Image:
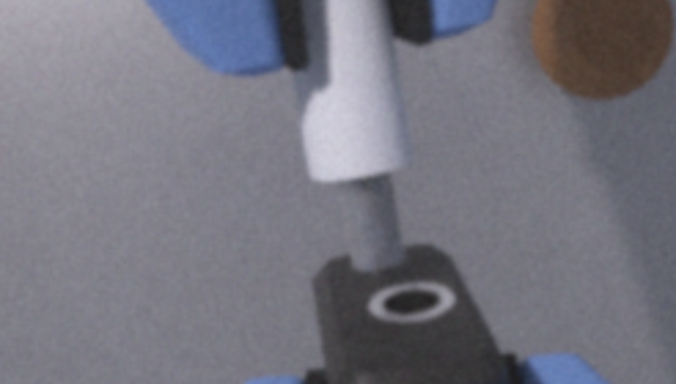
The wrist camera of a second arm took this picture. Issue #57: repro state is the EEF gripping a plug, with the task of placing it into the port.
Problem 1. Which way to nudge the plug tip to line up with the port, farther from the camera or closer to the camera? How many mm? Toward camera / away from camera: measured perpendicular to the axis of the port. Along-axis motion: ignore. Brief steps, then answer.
Tip at (381, 270), port at (411, 301)
Gap along the axis ≈ 3.0 mm
Pushed straight in, it lands at (384, 296)
Its miss has a component of 8.5 px farther from the camera
Scale that way ≈ 4.14 px/mm
Offset = 8.5 / 4.14 = 2.1 mm
Answer: closer, 2.1 mm

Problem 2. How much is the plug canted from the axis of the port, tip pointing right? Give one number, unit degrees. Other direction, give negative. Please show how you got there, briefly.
Tip at (381, 270)
20 mm back along its center line: (346, 80)
If it were straight, that would be at (357, 83)
The difference has a component of 10.5 px left
At about 10.09 px/mm, that's 10.5 / 10.09 = 1.0 mm
Its tail end leans asin(1.0 / 20) = 3° that way, so its tip points right
Answer: 3

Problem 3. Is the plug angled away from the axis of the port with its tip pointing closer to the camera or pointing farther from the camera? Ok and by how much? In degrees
closer, 8°

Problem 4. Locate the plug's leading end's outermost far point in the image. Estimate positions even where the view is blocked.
(380, 265)

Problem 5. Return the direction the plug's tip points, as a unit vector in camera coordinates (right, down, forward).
[0.18, 0.97, 0.17]

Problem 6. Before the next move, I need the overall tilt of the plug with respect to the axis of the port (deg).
8°
